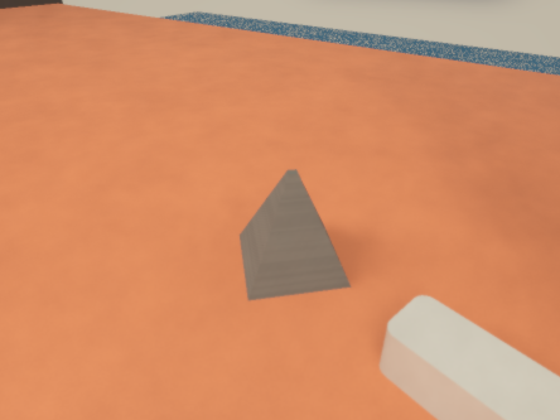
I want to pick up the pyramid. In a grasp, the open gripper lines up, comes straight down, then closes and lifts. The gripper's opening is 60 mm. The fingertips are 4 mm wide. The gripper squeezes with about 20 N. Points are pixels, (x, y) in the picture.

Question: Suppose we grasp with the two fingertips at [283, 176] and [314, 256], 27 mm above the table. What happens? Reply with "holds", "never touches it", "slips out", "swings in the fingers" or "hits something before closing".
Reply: holds
